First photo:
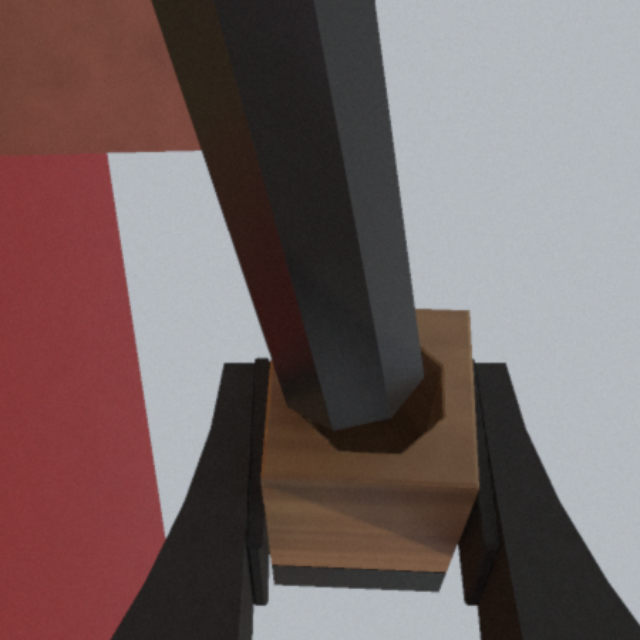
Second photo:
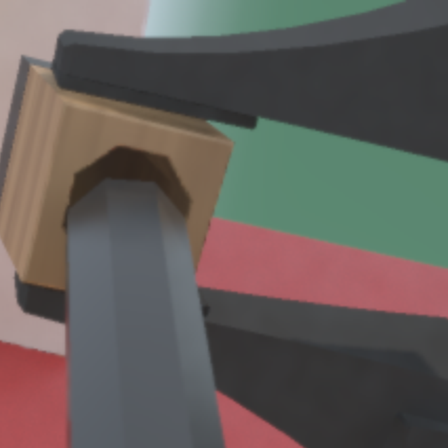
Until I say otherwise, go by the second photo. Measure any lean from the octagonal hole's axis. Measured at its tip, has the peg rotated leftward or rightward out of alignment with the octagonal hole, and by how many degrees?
Rightward, 10°
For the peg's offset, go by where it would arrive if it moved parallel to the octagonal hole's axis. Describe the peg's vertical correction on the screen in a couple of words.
Move it up
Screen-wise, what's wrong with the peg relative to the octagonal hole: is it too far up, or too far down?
It's too far down on the screen.
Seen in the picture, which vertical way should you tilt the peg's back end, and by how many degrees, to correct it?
Up, 8°
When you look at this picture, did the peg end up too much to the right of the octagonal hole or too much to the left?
left
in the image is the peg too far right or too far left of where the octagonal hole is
too far left
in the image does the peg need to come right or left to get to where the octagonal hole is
right
